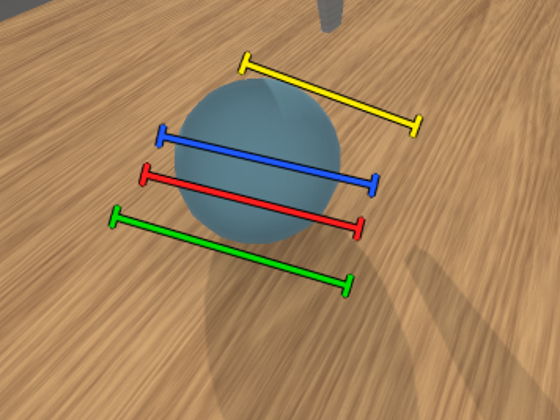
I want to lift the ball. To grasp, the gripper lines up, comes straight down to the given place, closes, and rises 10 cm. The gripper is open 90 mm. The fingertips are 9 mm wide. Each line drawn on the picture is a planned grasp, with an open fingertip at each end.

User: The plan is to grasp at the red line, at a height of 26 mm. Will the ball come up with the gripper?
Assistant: Yes.
